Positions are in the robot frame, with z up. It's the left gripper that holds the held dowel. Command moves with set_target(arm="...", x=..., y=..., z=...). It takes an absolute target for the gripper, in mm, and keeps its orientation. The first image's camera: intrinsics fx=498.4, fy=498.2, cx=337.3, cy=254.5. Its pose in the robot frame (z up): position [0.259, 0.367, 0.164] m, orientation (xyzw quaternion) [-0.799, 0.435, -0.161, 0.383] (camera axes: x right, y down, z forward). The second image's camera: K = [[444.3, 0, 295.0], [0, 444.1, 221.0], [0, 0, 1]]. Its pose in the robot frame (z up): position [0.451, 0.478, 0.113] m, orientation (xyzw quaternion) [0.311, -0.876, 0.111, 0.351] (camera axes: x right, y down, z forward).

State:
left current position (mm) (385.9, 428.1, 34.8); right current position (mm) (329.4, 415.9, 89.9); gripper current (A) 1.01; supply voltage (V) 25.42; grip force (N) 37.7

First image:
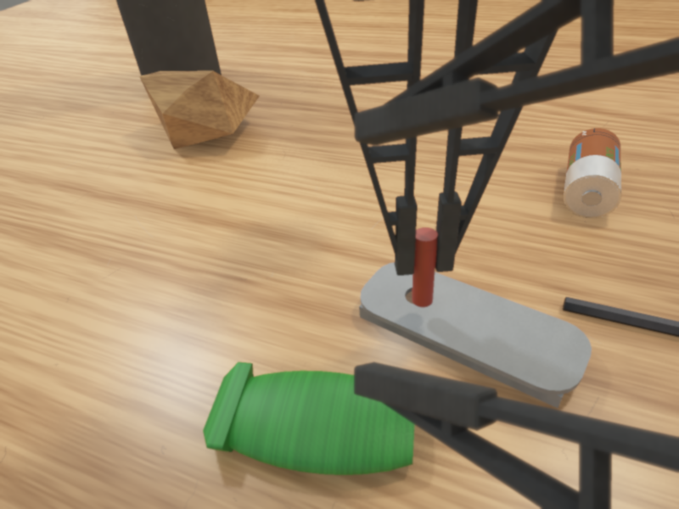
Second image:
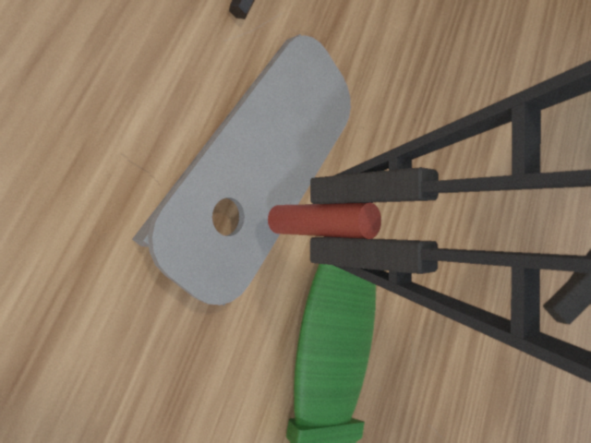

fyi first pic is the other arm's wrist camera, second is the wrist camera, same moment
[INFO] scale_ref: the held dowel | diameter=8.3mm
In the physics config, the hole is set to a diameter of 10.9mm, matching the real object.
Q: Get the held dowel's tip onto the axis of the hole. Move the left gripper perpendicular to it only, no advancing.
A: set_target(arm="left", x=394.9, y=434.6, z=34.8)
